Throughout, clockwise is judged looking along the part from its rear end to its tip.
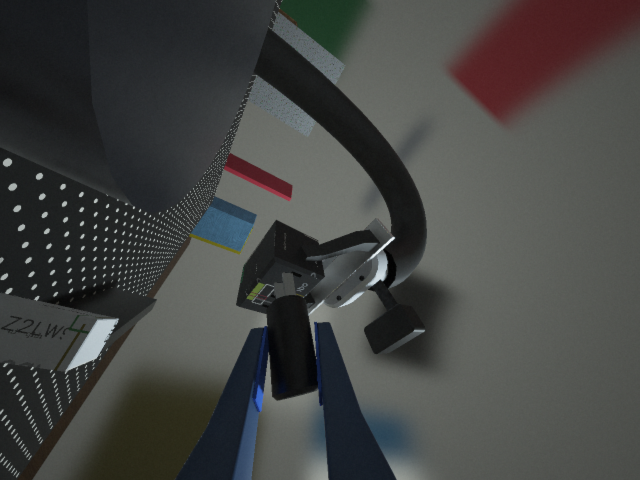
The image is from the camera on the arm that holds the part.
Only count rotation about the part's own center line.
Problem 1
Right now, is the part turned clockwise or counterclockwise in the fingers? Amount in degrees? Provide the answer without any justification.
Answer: 32 deg clockwise
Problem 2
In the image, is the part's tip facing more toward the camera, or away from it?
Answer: Away
